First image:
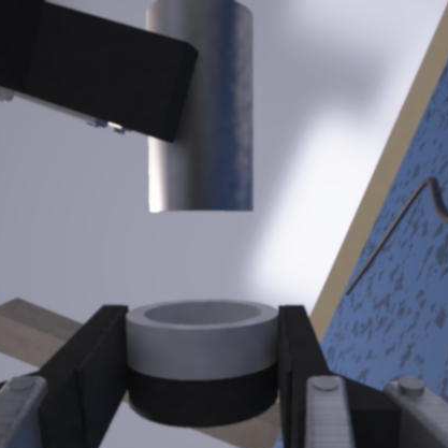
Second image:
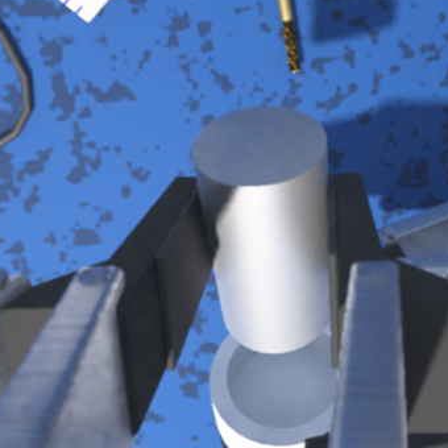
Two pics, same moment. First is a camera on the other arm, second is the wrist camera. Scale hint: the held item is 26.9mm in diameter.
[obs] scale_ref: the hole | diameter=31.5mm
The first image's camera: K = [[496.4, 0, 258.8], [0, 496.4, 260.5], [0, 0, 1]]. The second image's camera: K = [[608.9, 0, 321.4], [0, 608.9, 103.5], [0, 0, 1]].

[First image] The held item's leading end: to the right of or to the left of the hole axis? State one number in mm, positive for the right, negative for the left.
0.0
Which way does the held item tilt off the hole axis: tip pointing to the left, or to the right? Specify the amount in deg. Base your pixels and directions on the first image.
Left, 0.1 degrees
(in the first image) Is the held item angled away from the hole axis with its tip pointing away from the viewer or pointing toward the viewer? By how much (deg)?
Toward, 0.3 degrees
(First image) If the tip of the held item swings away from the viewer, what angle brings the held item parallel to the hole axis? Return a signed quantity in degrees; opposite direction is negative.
0.3
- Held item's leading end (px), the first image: [202, 211]
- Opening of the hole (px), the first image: [203, 311]
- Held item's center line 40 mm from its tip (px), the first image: [200, 54]
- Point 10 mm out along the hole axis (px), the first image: [203, 275]
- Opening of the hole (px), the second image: [285, 370]
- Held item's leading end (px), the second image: [278, 304]
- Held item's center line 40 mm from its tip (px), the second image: [263, 178]
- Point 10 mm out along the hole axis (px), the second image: [282, 347]
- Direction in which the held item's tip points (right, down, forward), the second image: [0.04, 0.84, 0.55]
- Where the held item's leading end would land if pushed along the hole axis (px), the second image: [285, 370]
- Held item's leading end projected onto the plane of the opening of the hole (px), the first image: [203, 311]
